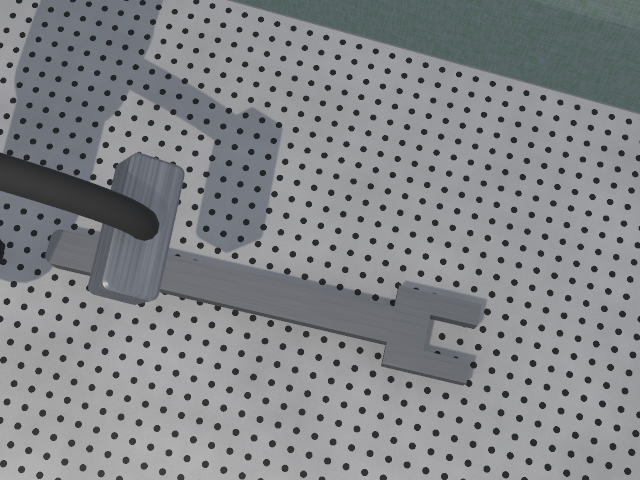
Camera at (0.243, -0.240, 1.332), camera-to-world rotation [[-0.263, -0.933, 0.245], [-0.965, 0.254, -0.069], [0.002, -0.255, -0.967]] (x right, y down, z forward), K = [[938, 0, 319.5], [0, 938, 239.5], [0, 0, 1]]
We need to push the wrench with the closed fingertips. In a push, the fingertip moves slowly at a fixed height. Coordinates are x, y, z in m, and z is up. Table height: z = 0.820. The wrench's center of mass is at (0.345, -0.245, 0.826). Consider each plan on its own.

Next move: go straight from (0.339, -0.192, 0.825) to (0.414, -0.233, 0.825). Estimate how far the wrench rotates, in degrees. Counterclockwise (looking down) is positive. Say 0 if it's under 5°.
-33

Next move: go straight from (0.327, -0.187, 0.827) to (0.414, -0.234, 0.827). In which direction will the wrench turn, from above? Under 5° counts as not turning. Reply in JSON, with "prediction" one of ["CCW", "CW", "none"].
{"prediction": "CW"}

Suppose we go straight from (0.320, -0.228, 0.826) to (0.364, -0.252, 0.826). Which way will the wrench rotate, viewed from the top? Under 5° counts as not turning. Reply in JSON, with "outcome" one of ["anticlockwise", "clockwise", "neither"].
{"outcome": "clockwise"}

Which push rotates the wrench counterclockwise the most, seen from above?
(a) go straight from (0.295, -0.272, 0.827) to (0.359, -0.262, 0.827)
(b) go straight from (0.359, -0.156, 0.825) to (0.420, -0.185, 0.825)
(a)

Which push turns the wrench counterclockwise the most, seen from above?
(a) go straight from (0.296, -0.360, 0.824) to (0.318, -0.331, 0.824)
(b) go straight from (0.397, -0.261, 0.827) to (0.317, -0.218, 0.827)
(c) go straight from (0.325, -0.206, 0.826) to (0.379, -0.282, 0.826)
(b)

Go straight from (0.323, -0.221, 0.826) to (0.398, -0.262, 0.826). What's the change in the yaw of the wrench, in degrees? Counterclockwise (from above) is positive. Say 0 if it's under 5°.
-33

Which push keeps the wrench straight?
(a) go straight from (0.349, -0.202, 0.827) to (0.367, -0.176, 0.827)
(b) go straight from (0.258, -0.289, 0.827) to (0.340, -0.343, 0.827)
(a)
